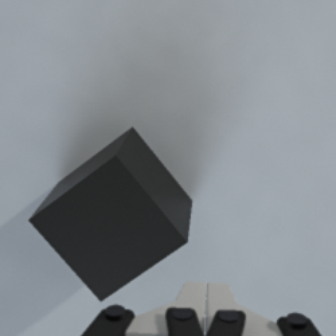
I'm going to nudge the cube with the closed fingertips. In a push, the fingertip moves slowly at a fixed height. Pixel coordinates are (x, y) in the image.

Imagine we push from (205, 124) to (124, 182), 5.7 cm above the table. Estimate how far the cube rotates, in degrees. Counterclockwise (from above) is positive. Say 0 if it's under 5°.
18
